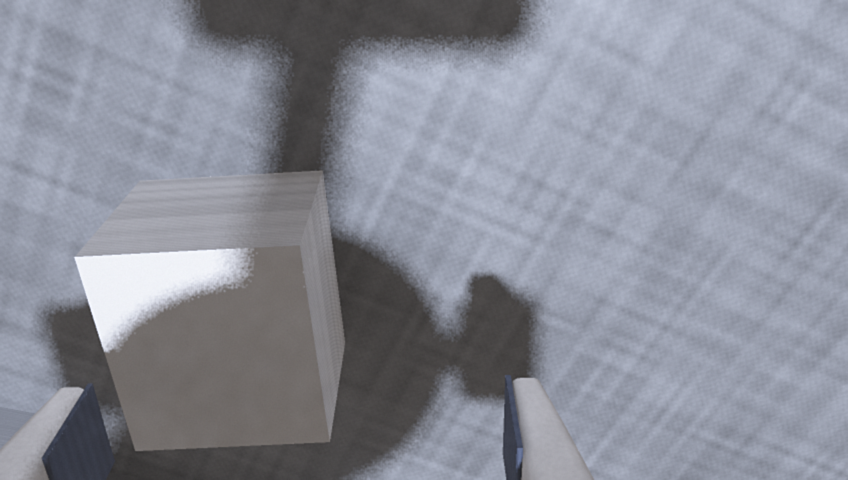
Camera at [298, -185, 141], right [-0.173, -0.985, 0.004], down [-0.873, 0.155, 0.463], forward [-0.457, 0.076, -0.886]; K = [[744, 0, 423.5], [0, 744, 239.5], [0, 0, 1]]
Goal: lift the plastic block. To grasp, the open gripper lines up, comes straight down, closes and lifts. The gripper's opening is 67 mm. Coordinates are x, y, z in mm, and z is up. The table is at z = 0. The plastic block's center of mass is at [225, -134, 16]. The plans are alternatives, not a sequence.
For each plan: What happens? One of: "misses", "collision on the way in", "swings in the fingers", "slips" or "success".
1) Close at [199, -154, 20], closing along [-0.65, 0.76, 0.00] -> slips
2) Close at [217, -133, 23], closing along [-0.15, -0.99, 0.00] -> success
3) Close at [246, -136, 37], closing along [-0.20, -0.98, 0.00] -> misses
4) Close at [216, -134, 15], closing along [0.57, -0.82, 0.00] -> success
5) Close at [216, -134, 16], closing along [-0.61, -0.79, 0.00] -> success
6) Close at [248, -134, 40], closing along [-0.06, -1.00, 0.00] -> misses
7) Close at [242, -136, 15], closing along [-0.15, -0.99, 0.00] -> success
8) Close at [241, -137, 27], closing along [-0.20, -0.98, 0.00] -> success
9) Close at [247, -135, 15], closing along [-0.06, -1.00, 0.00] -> success
